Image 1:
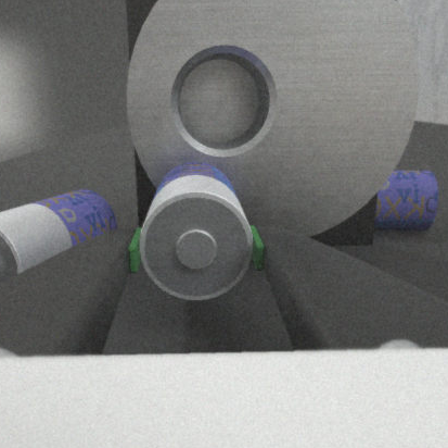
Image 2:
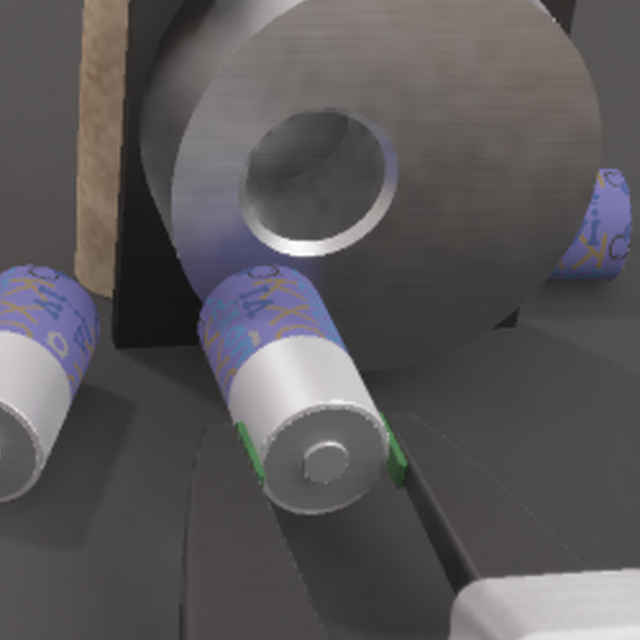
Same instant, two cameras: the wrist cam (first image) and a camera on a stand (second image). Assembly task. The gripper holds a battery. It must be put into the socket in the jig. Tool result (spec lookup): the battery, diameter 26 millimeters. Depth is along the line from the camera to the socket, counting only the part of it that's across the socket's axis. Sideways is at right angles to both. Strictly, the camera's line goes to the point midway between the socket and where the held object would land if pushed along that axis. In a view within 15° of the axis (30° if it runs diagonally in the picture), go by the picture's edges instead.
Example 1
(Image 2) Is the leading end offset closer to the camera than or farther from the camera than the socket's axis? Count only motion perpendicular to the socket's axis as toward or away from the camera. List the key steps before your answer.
Leading end at [259, 319], socket at [318, 183]
Gap along the axis ≈ 0.1 mm
Pushed straight in, it lands at [259, 319]
Its miss has a component of 94.2 px farther from the camera
Scale that way ≈ 4.17 px/mm
Offset = 94.2 / 4.17 = 22.6 mm
Answer: farther
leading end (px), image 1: [195, 202]
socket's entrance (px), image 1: [223, 102]
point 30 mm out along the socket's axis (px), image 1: [231, 104]
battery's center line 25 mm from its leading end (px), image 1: [195, 221]
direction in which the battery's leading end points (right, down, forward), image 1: [-0.01, -0.30, 0.95]
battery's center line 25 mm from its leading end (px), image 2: [290, 386]
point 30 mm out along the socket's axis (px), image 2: [360, 260]
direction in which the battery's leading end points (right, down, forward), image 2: [-0.27, -0.62, 0.74]
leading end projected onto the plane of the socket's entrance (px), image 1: [195, 202]
